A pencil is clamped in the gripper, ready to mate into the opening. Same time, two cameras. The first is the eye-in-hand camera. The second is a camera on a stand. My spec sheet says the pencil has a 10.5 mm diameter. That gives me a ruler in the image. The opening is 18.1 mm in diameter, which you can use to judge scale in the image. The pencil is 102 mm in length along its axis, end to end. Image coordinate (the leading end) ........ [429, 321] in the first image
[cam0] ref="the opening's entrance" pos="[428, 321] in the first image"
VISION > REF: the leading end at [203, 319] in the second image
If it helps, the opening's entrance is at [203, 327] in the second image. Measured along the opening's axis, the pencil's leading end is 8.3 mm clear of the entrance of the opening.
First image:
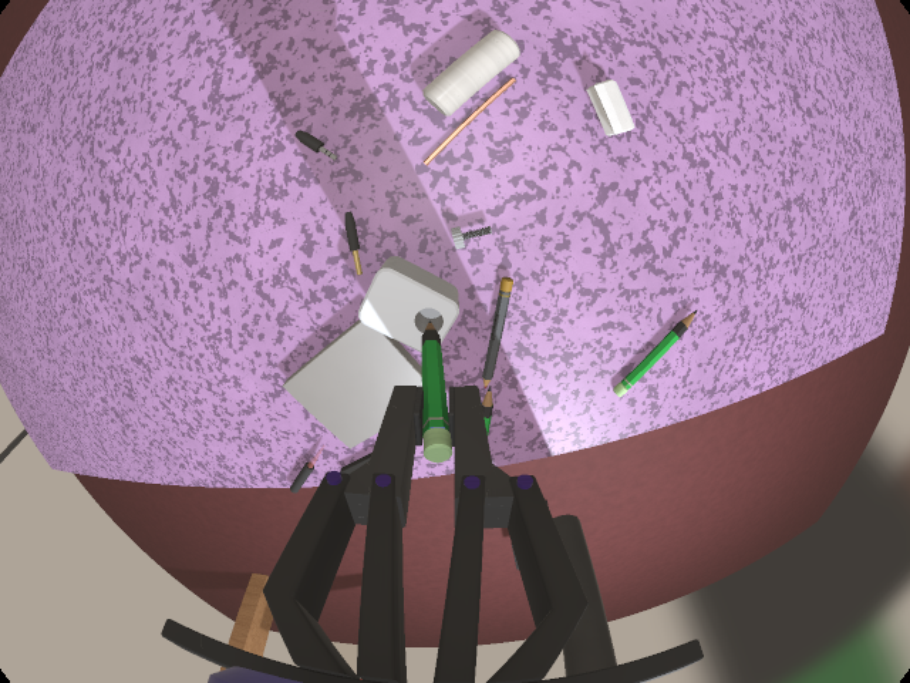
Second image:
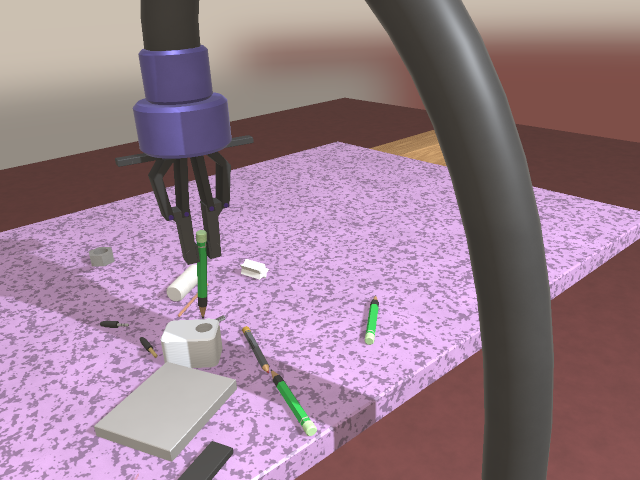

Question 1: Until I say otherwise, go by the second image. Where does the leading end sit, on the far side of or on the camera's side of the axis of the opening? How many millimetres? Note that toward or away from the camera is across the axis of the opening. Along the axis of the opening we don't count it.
3.7 mm to the far side

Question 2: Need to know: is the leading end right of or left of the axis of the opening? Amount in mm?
0.3 mm right

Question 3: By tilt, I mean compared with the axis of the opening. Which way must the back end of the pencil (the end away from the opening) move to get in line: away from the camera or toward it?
Away from the camera

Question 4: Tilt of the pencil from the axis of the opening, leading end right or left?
left
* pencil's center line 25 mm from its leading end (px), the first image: [431, 343]
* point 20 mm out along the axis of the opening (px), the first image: [426, 335]
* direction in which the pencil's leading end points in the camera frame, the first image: [-0.09, -0.52, 0.85]
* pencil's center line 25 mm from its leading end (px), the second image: [202, 298]
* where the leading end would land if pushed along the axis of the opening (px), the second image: [203, 325]
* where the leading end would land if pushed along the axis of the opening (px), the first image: [430, 316]

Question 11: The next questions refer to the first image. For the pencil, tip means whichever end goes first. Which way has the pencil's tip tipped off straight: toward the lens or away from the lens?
Toward the lens, by 4°.

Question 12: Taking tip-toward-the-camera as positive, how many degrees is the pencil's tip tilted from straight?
4 degrees

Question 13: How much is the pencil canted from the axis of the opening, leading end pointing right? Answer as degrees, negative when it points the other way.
-5

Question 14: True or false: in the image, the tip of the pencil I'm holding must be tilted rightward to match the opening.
True
